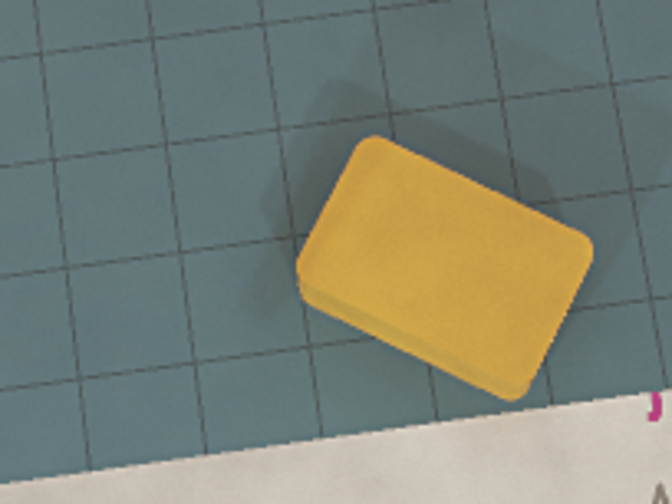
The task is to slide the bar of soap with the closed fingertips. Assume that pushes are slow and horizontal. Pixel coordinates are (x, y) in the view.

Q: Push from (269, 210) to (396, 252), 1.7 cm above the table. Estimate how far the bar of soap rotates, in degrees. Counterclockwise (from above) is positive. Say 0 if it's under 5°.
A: 0
